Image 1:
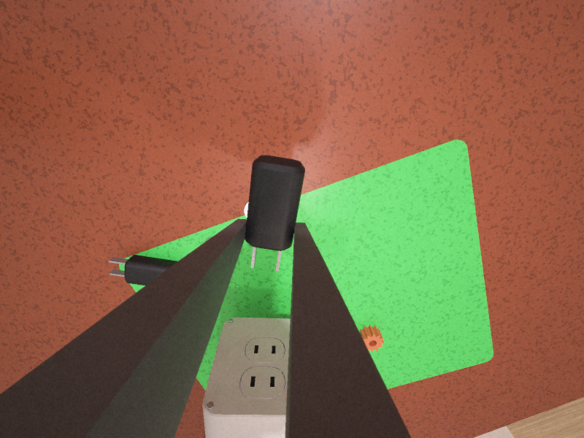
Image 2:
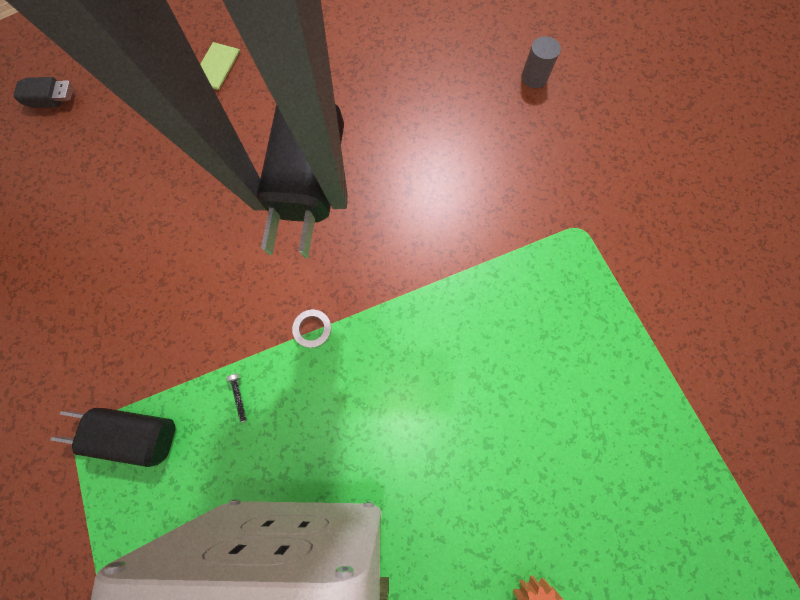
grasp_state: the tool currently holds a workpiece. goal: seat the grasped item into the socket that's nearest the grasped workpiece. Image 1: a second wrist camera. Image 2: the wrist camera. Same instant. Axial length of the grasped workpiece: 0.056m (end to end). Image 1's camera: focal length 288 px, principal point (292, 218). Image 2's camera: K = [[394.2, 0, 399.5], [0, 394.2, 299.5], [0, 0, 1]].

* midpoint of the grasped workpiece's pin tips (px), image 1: (265, 267)
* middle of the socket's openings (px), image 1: (262, 381)
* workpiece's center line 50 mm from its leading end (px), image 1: (278, 174)
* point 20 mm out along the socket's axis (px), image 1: (263, 358)
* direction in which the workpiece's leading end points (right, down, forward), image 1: [-0.16, 0.90, 0.41]
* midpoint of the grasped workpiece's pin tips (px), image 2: (284, 253)
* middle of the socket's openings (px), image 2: (259, 549)
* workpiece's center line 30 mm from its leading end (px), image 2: (300, 173)
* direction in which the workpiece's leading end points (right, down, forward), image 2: [-0.11, 0.97, -0.23]
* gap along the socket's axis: 89 mm
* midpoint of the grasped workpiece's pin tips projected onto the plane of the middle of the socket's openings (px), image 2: (255, 554)
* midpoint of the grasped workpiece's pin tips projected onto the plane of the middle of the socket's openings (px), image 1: (262, 386)

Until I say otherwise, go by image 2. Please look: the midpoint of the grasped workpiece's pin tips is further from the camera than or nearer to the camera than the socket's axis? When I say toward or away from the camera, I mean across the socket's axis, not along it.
nearer

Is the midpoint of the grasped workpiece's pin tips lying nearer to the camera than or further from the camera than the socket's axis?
nearer

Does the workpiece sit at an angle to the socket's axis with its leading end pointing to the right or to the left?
left

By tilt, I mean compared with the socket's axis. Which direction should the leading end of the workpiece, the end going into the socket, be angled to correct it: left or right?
right

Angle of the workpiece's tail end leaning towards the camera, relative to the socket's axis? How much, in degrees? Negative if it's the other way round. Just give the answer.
4

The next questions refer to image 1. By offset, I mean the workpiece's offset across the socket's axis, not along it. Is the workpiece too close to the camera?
Yes.
